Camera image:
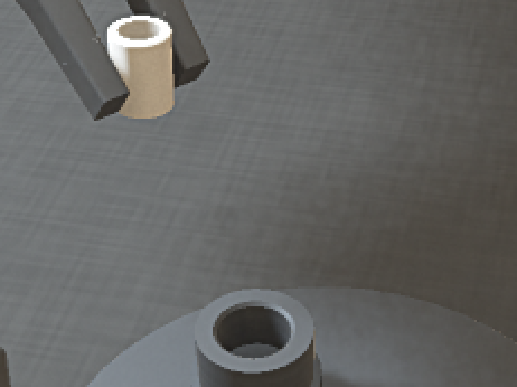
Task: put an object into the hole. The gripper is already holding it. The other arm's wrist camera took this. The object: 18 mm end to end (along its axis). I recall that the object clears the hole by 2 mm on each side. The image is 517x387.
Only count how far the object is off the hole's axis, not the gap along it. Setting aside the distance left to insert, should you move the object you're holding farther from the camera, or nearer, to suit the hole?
Nearer
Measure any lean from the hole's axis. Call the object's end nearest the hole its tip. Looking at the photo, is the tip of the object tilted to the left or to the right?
To the left.
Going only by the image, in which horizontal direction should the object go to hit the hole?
Rightward
